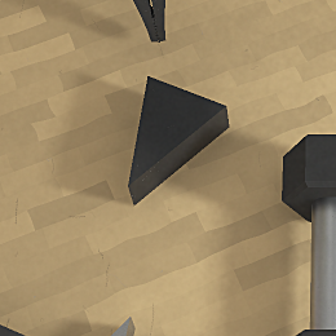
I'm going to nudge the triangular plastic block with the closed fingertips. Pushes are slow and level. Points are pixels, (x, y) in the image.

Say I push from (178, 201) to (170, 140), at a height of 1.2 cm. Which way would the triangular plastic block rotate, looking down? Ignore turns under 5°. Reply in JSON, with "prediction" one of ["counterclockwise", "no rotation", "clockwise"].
{"prediction": "clockwise"}
